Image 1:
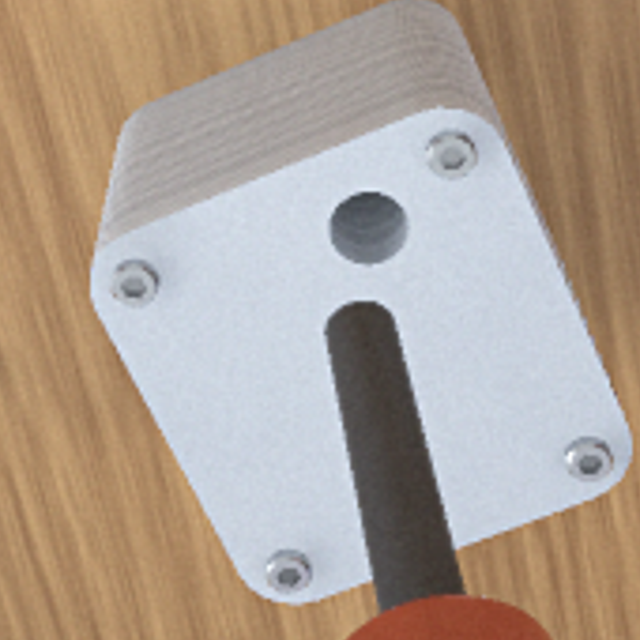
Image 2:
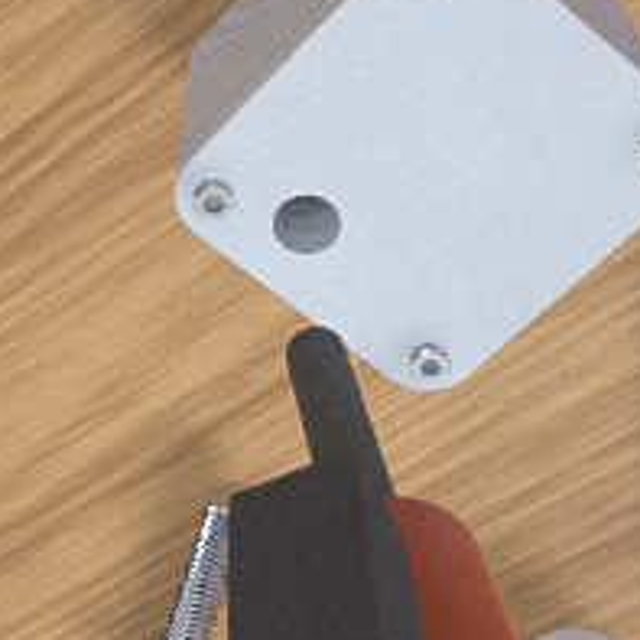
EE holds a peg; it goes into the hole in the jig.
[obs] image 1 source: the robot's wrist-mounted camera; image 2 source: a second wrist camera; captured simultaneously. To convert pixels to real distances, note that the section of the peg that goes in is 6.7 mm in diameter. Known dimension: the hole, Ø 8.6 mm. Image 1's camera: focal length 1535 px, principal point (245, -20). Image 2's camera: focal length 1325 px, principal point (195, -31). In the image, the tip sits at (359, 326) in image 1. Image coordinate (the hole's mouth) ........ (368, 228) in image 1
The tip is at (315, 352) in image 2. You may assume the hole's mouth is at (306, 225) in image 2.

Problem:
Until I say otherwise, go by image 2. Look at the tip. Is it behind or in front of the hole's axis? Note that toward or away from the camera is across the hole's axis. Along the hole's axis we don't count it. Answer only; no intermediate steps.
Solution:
behind

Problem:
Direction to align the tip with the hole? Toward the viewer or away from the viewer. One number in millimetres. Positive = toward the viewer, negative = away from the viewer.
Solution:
2.5

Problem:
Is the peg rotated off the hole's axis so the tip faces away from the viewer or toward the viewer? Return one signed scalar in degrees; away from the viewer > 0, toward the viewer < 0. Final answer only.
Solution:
8
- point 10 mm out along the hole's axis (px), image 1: (375, 274)
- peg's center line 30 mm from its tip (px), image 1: (418, 585)
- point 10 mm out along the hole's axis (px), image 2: (309, 271)
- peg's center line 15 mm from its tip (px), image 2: (337, 428)
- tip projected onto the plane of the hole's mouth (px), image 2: (308, 242)
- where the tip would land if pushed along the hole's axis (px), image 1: (346, 221)
